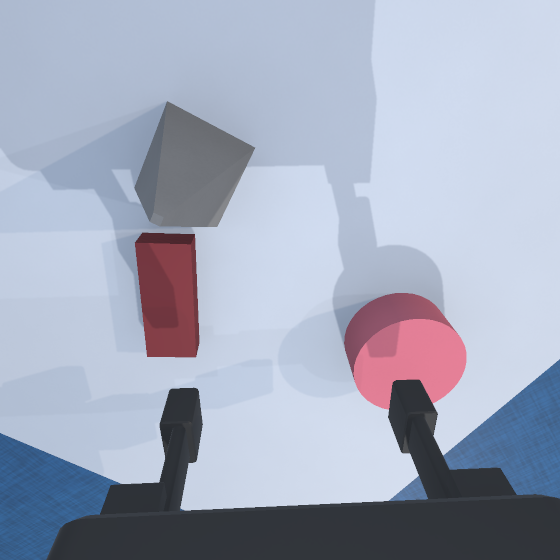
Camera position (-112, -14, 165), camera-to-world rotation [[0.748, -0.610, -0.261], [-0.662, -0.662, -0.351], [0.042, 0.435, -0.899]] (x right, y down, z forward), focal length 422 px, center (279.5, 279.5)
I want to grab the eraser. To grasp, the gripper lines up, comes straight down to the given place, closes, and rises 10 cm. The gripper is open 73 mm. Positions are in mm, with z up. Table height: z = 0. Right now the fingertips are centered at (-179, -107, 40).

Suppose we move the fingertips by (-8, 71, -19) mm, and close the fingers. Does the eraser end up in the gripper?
No
